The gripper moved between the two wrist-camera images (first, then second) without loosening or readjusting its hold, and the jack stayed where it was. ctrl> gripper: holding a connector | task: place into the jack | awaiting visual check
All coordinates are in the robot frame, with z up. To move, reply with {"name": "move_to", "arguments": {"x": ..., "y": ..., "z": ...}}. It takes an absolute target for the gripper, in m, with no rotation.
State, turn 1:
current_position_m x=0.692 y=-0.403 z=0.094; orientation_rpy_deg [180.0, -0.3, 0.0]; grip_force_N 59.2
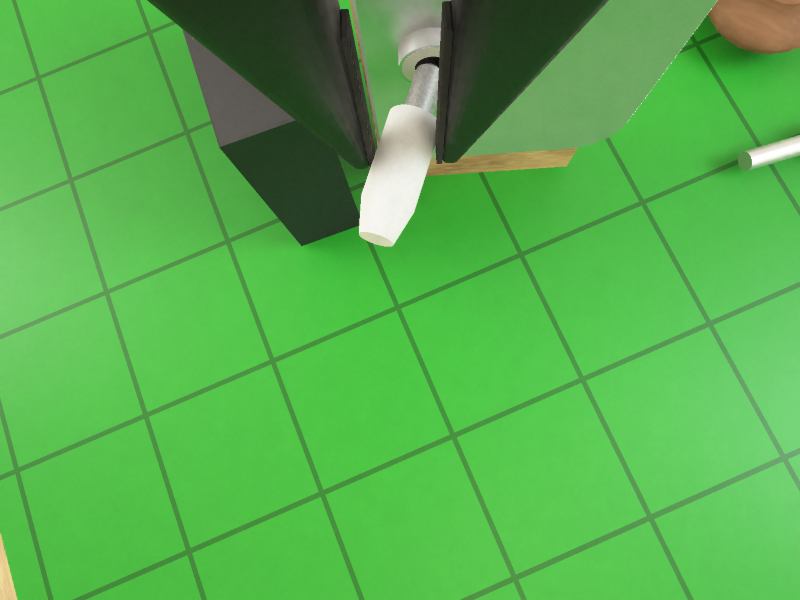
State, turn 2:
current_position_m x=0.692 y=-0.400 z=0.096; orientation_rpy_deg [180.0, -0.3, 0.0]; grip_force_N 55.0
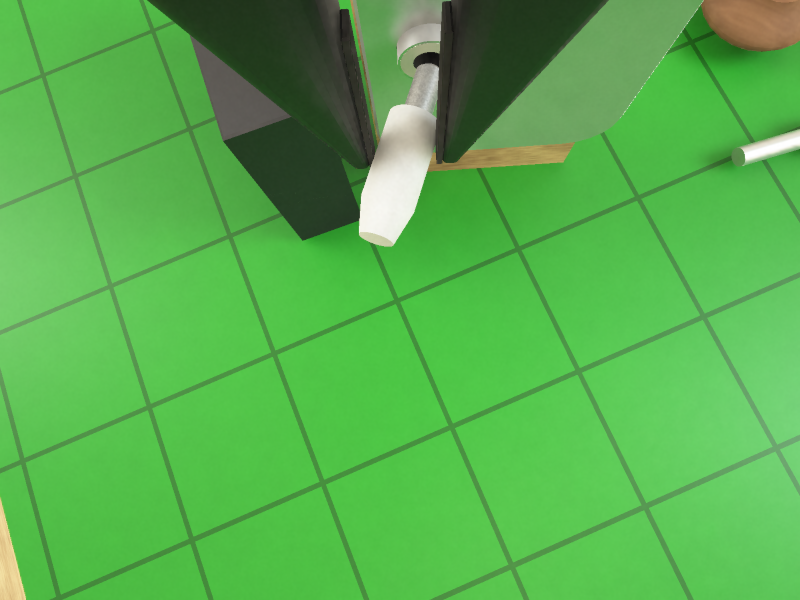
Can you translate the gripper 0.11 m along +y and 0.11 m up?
{"name": "move_to", "arguments": {"x": 0.692, "y": -0.290, "z": 0.206}}

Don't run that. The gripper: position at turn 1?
x=0.692 y=-0.403 z=0.094
